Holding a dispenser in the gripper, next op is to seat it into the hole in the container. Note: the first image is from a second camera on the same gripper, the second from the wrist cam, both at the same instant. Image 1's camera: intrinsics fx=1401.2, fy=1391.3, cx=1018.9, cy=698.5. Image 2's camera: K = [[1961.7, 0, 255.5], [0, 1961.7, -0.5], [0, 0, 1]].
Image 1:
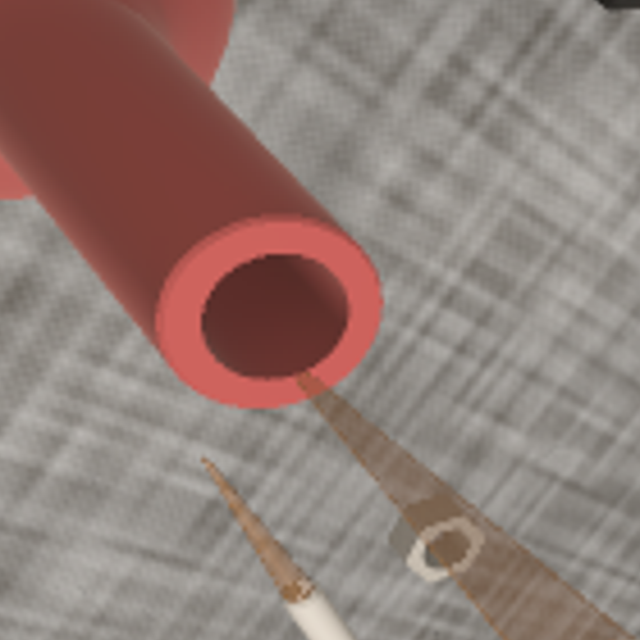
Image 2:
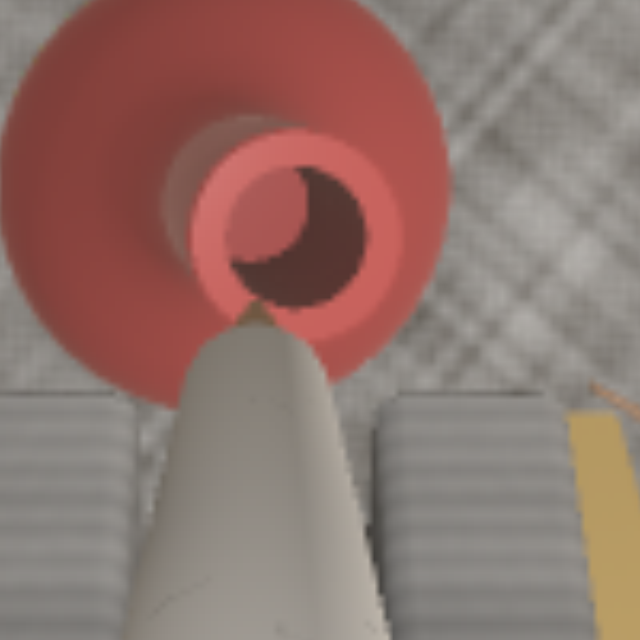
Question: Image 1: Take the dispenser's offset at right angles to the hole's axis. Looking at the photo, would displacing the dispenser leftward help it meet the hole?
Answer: No

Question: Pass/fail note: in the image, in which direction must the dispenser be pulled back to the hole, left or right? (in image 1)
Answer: Right

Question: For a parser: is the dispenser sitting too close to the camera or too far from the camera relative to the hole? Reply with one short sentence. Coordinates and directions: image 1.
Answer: It is too close to the camera.

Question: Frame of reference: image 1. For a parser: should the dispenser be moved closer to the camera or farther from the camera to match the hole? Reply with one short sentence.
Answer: It should be moved farther from the camera.

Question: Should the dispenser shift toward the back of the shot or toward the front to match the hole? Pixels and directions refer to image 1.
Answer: Toward the back

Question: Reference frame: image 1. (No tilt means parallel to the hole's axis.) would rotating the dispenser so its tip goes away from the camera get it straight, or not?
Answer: no
